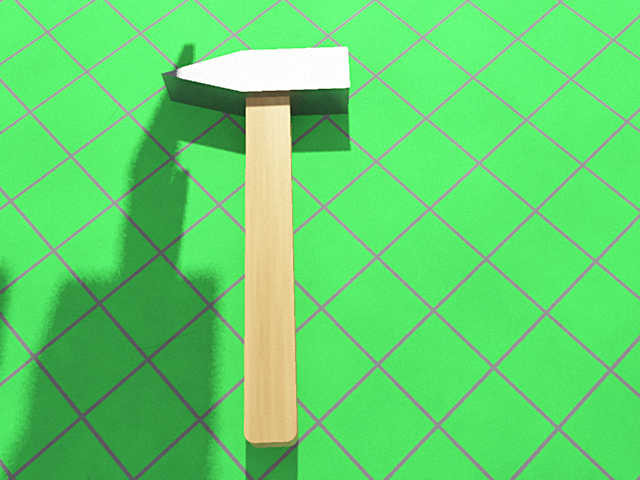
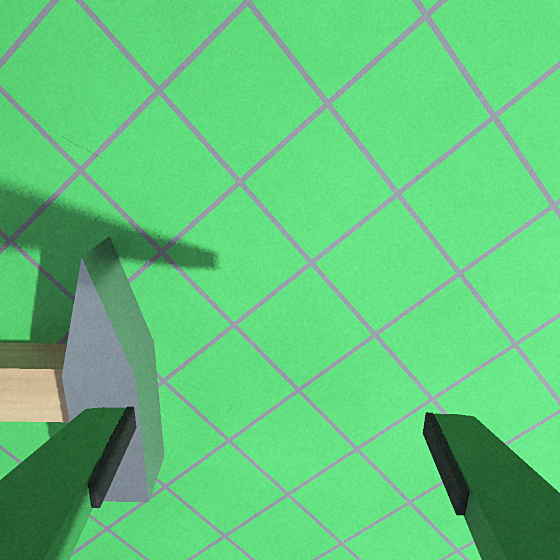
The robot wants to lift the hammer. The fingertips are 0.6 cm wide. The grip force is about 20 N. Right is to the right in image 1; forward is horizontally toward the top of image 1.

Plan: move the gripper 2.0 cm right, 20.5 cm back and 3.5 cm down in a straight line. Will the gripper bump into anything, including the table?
No.
